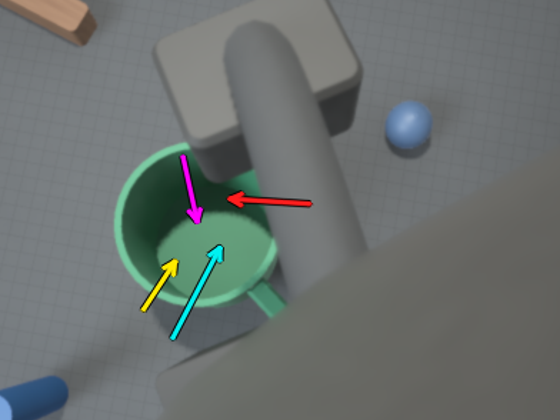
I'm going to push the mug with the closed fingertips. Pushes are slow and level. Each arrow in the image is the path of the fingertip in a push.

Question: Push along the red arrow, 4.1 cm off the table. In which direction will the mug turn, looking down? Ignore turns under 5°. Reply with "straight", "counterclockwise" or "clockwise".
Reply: counterclockwise
